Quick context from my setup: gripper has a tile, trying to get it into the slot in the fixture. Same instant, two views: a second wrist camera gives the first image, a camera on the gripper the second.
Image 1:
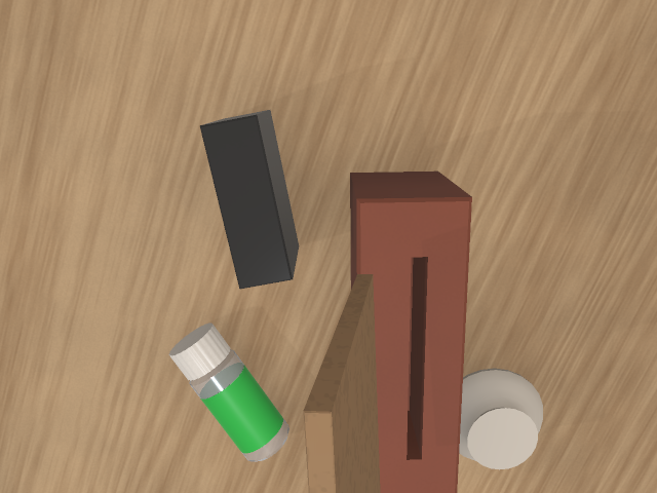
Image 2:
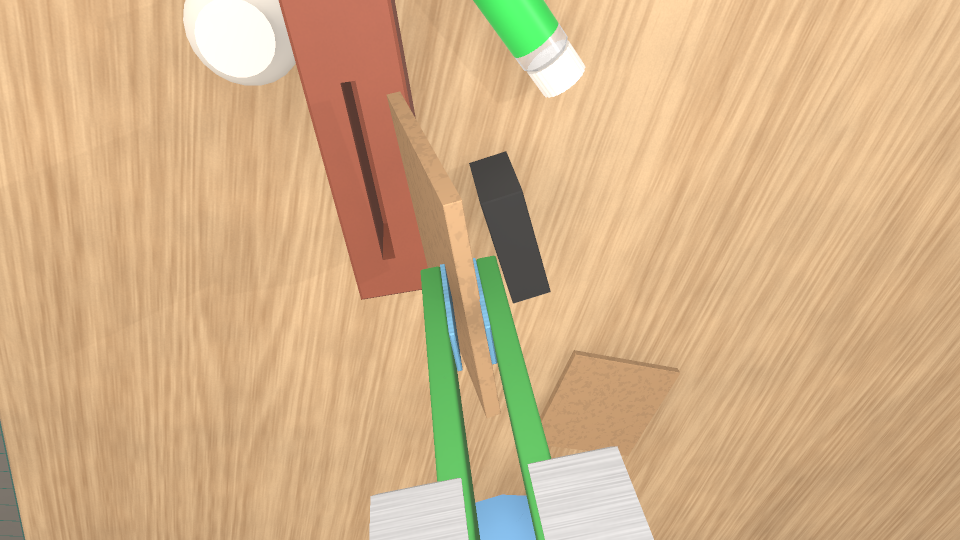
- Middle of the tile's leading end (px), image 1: (369, 390)
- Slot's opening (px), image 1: (416, 363)
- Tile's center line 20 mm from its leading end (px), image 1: (362, 428)
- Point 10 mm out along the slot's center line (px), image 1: (421, 379)
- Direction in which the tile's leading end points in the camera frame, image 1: [0.16, -0.23, 0.96]
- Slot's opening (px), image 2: (370, 178)
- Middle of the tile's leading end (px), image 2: (415, 190)
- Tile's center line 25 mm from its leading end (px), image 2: (432, 228)
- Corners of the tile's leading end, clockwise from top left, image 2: (386, 94), (399, 91), (440, 269), (429, 273)
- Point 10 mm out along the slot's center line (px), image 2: (369, 190)
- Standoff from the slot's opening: 15.5 mm
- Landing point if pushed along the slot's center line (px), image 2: (414, 171)
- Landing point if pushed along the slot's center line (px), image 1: (366, 364)
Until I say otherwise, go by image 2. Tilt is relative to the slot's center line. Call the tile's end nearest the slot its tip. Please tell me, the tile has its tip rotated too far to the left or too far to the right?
Too far to the left.
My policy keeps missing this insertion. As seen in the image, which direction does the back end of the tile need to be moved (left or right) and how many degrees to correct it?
Left, 9 degrees
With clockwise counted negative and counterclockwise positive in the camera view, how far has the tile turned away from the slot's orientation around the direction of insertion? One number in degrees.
+2°
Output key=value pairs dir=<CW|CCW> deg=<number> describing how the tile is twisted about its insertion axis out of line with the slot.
dir=CCW deg=2
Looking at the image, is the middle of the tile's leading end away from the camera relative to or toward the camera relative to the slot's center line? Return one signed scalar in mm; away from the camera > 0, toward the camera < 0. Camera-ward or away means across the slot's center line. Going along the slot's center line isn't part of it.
-2.6
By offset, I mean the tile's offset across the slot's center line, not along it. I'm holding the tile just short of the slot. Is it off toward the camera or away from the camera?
It's off toward the camera.
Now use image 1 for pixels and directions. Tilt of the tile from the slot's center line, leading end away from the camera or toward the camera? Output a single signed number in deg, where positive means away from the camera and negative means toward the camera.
4
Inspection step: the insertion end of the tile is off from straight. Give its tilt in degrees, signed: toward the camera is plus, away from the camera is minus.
-4°
